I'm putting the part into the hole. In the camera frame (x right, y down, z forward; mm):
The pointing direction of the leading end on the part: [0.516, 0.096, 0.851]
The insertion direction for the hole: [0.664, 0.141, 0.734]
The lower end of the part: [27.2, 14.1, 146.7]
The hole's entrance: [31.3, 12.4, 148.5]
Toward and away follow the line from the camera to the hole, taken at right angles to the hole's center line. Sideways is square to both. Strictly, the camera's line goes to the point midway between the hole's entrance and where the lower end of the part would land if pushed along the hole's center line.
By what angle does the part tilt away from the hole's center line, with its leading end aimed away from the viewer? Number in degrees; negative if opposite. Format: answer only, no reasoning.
11
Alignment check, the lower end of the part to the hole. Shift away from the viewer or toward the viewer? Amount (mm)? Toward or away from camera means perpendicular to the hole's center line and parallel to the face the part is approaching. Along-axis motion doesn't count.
1.7 mm toward
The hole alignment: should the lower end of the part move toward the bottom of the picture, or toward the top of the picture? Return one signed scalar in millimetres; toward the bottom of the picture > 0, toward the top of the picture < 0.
-2.4
